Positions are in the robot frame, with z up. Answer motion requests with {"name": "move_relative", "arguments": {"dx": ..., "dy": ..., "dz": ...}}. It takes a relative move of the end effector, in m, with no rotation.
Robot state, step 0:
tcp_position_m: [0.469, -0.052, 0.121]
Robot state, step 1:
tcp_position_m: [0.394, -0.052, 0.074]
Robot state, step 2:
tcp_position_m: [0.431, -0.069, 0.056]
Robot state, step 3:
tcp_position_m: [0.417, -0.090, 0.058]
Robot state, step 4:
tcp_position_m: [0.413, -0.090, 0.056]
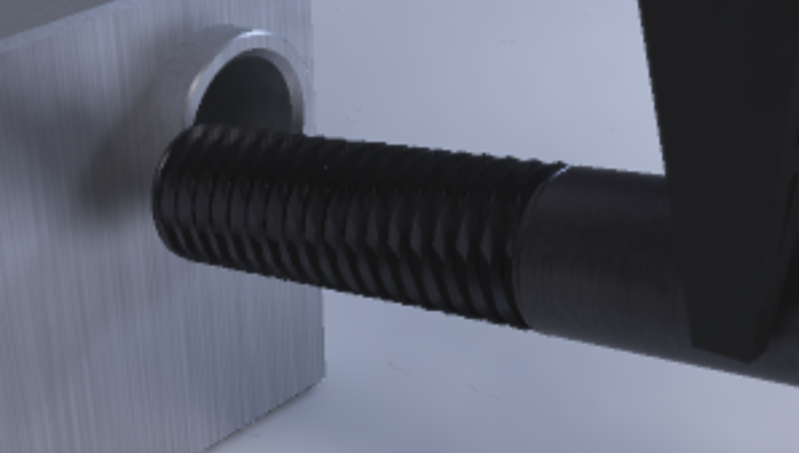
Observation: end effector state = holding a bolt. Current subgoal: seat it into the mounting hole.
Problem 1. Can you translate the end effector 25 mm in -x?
{"name": "move_relative", "arguments": {"dx": -0.025, "dy": 0.000, "dz": 0.000}}
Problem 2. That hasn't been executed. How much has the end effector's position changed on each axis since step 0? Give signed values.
[-0.056, -0.038, -0.065]
